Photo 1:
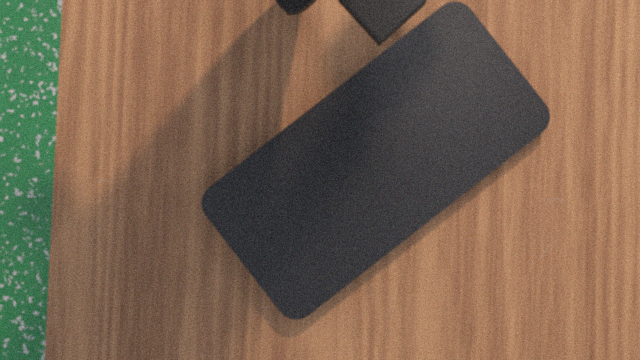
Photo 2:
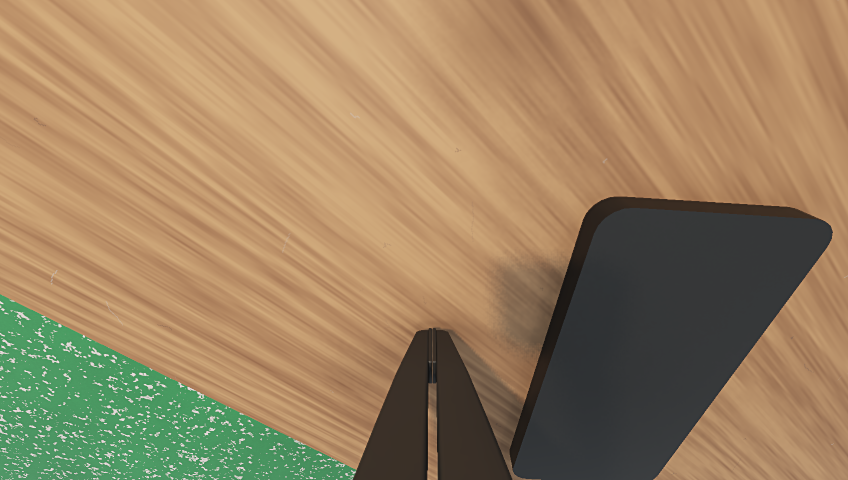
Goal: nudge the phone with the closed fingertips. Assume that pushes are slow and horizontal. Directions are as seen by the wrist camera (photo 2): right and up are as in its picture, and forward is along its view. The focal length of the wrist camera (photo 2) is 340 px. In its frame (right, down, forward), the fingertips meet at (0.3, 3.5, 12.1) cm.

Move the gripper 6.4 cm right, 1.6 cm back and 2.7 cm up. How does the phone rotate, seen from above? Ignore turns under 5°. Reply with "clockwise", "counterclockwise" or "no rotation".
clockwise

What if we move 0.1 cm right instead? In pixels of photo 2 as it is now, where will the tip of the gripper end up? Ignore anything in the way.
(435, 338)

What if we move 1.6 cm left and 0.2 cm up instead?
(387, 333)
